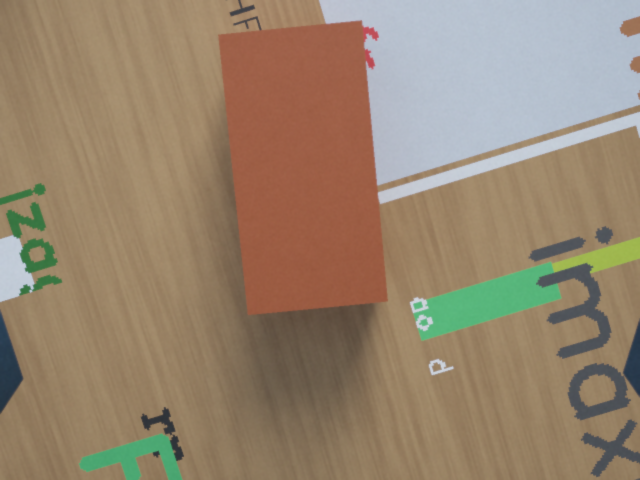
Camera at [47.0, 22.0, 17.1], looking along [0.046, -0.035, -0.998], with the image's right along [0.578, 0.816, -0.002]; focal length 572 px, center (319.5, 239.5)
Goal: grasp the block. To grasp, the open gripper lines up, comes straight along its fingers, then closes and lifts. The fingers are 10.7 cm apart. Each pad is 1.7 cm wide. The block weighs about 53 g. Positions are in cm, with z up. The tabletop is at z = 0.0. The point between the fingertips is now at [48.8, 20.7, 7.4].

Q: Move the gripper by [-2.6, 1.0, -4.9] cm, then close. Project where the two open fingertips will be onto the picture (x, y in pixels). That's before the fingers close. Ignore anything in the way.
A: [84, 190] and [504, 186]

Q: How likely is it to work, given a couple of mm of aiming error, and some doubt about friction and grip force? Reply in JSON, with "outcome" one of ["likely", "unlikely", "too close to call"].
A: {"outcome": "unlikely"}
